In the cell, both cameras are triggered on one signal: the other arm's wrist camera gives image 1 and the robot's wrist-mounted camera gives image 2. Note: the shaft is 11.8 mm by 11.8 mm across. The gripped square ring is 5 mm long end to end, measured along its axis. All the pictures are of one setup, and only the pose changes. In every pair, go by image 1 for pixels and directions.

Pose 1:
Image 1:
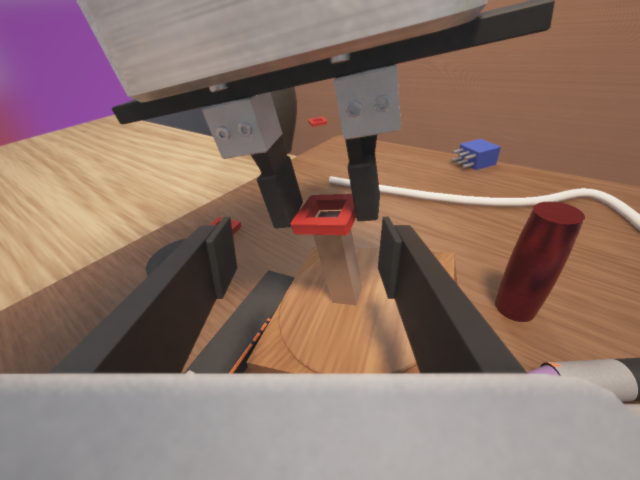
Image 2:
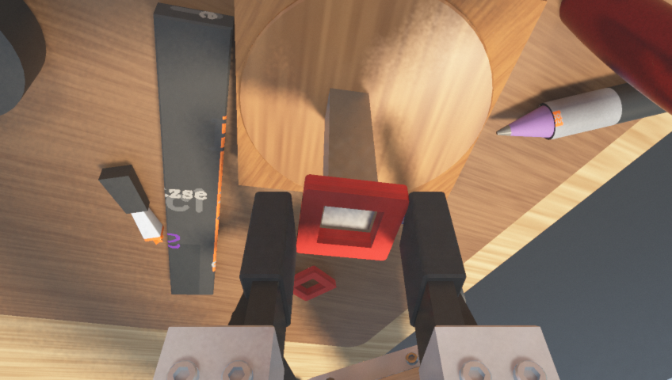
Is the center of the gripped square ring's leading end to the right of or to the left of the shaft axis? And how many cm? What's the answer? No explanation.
0.02 cm left

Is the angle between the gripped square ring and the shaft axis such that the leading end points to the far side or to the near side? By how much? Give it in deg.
0°

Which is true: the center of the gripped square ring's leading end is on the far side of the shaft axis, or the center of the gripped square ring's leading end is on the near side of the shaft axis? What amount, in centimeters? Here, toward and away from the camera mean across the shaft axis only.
0.00 cm
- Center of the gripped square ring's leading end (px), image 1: (329, 218)
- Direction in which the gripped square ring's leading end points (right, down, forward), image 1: [0.22, 0.80, 0.56]

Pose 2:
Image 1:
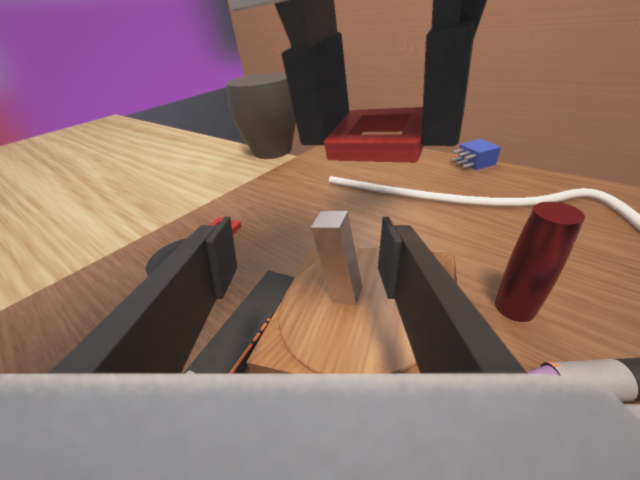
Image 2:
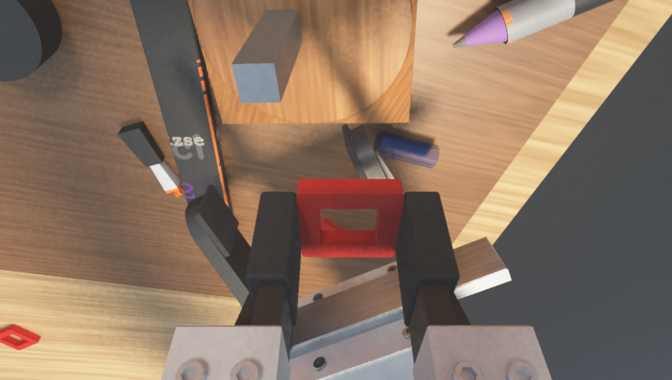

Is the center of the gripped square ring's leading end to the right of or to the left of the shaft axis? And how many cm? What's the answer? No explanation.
2.01 cm right

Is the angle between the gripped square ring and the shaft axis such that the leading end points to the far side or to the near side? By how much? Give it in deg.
5° to the far side

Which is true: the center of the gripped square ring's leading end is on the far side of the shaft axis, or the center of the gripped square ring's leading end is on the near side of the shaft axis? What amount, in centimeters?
2.40 cm to the near side
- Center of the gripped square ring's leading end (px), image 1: (380, 142)
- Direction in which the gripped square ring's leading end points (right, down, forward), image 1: [0.17, 0.76, 0.63]
